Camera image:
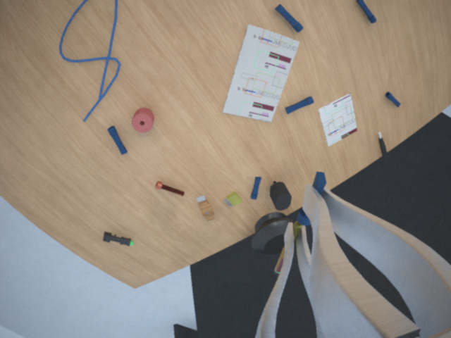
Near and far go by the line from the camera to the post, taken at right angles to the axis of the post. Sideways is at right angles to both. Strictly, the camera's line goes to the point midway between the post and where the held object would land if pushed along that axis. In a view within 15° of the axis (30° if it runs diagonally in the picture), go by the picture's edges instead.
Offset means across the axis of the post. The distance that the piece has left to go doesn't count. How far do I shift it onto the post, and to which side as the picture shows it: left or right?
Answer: 3 mm to the left
